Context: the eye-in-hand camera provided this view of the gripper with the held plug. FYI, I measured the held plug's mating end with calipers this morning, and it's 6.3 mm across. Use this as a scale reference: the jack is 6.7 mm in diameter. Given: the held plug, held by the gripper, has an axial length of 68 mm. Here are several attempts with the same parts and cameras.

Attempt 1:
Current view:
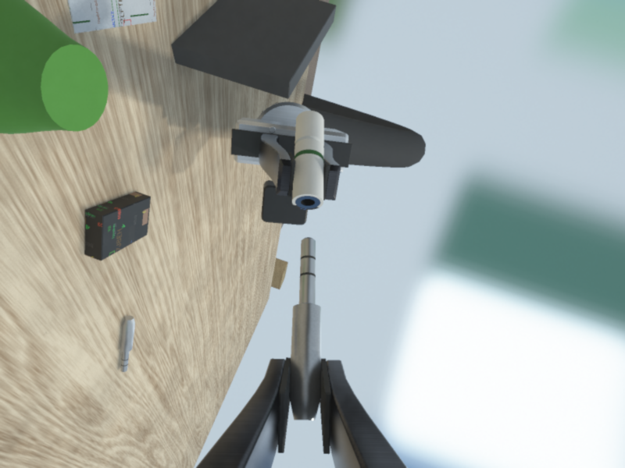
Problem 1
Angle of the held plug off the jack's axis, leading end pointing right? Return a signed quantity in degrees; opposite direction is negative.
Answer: 0

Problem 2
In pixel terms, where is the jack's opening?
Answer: [307, 202]

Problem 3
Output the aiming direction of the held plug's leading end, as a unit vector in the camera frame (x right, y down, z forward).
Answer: [0.02, -0.88, 0.48]

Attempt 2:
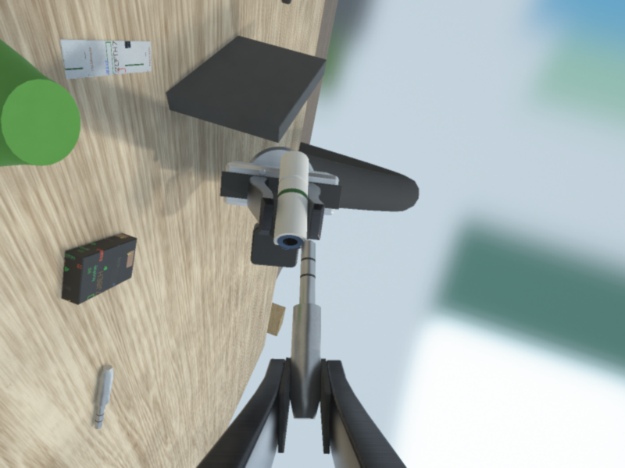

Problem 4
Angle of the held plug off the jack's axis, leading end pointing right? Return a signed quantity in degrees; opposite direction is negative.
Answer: 0

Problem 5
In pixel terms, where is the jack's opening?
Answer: [290, 241]

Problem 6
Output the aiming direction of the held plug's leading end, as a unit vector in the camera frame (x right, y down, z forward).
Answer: [0.02, -0.85, 0.52]

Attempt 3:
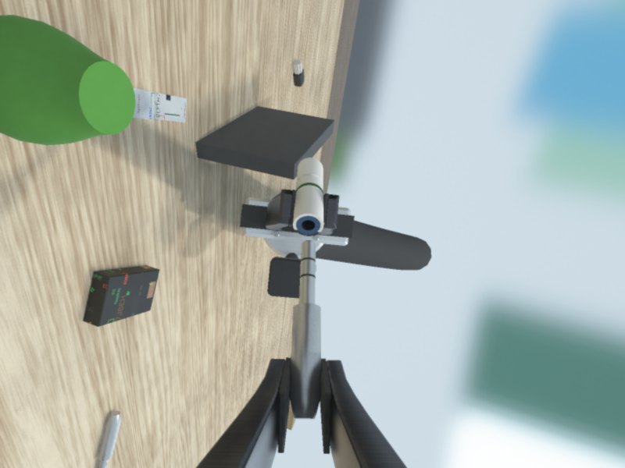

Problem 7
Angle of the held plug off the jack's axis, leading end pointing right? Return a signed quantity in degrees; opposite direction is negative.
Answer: 0

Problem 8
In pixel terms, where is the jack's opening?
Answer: [308, 225]

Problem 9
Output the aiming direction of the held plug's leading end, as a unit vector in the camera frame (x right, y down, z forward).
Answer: [0.02, -0.85, 0.52]

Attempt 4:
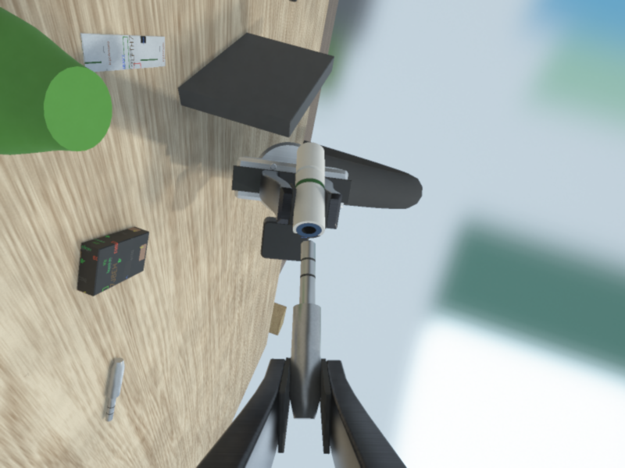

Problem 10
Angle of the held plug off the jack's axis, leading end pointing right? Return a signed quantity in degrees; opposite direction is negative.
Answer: 0

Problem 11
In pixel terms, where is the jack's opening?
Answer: [308, 230]

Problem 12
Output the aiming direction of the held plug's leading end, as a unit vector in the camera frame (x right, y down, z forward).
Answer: [0.02, -0.85, 0.52]

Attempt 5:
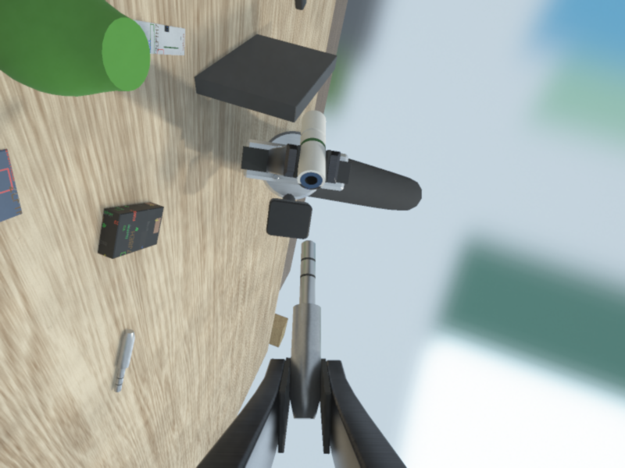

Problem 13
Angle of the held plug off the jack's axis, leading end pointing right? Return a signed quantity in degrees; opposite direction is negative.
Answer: -1

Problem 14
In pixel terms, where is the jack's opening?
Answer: [311, 180]

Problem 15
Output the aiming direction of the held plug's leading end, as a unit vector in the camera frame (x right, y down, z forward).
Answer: [0.02, -0.85, 0.52]

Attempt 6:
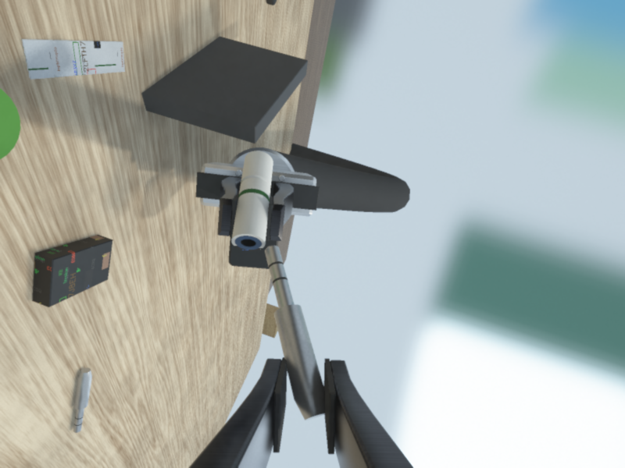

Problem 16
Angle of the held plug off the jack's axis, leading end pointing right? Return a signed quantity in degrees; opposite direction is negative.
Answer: -16

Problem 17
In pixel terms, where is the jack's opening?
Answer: [248, 242]

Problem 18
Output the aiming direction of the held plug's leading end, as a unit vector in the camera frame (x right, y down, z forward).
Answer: [-0.27, -0.81, 0.53]

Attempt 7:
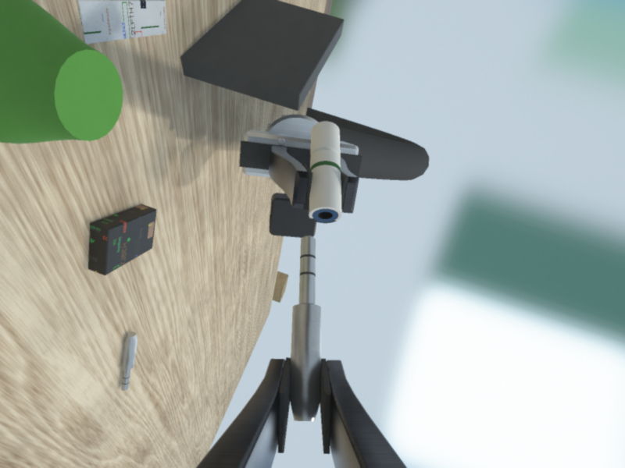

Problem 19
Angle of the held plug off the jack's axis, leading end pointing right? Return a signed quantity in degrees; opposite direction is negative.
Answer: 0

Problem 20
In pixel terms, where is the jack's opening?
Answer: [325, 215]

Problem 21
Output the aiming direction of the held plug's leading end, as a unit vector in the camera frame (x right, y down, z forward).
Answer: [0.02, -0.90, 0.44]

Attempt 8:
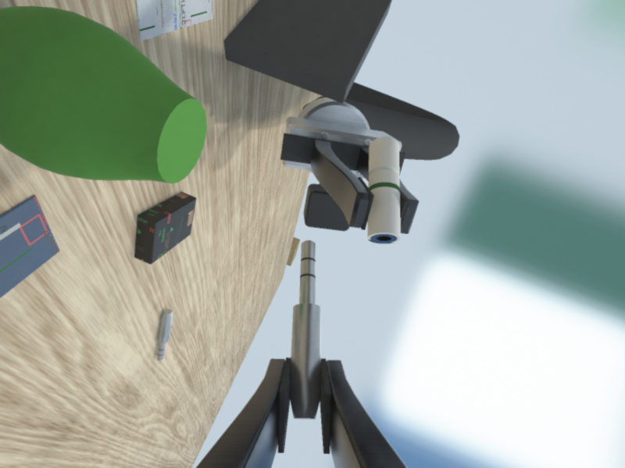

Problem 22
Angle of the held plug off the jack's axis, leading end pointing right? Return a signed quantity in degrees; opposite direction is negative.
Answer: -4

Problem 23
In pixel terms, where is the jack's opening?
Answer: [383, 238]

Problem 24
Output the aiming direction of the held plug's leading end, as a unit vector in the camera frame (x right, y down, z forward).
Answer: [0.02, -0.85, 0.52]
